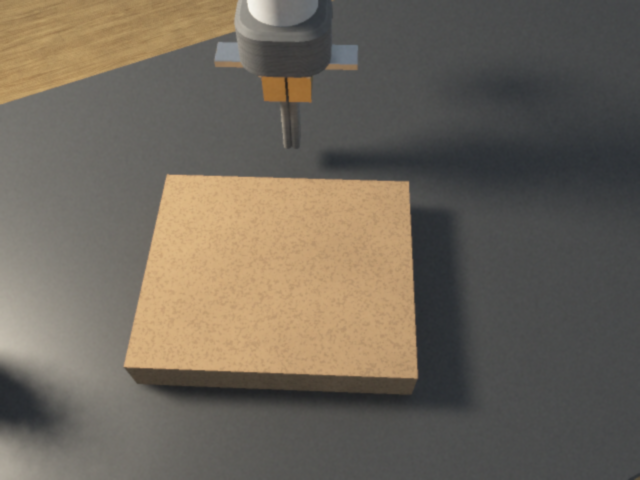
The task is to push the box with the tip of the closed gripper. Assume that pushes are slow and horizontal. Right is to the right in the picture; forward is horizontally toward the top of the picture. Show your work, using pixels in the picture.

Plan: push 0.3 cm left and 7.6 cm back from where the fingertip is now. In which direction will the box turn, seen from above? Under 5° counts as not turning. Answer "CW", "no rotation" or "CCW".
Center of mass: [280, 277]
Path: [292, 139] to [286, 213]
Looking along the push, its line passes 0.1 cm left of the center of mass.
That leaves almost no lever to turn it.
Answer: no rotation
